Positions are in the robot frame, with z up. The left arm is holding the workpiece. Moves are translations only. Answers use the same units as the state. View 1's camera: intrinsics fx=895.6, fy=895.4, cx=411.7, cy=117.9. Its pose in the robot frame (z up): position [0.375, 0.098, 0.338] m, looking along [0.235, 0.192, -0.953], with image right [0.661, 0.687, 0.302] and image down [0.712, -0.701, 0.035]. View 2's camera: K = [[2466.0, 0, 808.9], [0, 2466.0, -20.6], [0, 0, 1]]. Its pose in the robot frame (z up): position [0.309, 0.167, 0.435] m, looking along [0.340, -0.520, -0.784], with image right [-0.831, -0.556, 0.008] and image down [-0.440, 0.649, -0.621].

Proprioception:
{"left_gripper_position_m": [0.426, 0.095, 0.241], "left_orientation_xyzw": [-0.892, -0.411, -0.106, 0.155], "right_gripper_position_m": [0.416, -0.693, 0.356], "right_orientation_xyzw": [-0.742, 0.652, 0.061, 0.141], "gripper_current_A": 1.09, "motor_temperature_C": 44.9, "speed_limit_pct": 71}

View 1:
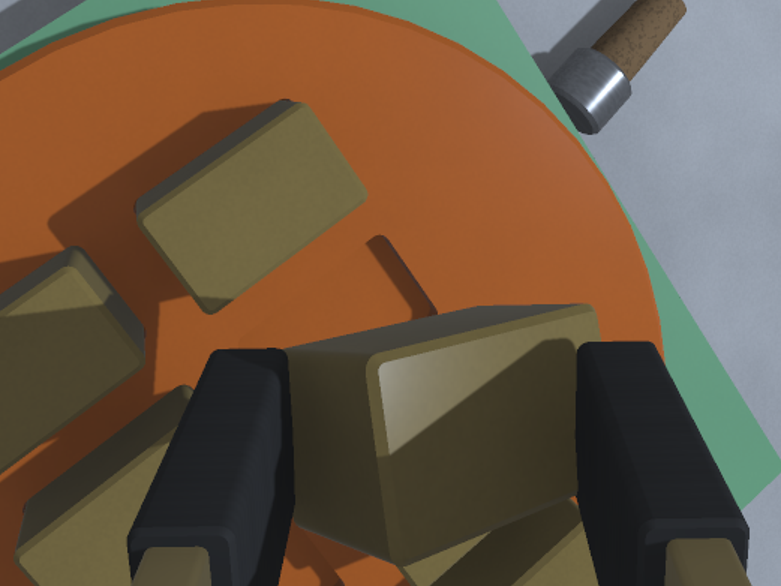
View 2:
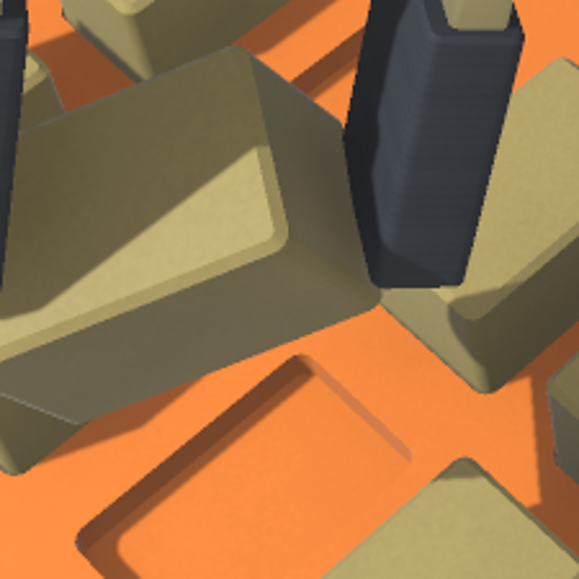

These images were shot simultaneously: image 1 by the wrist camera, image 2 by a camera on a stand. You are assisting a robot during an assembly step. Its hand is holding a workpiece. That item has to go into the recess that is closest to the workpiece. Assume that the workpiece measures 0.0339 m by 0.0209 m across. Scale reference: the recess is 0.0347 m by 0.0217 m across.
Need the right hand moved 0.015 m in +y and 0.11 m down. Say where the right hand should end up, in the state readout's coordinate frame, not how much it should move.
[0.416, -0.678, 0.246]

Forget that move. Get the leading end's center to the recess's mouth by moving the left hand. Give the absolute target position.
[0.434, 0.095, 0.185]
